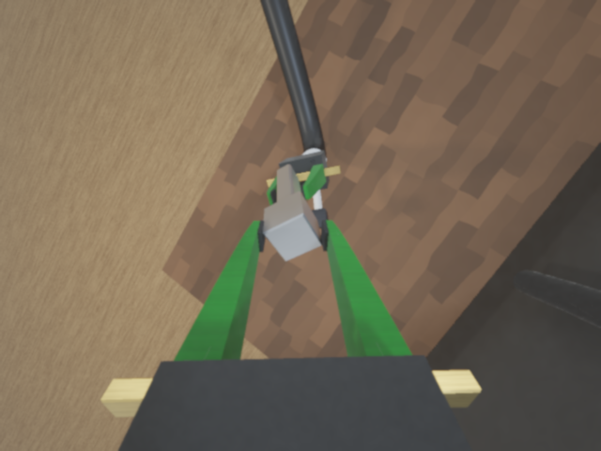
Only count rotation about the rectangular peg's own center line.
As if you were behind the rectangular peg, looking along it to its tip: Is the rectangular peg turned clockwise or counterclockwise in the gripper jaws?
counterclockwise

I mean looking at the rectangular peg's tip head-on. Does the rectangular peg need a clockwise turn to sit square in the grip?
no

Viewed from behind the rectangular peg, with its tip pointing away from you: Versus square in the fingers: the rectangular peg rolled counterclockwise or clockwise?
counterclockwise
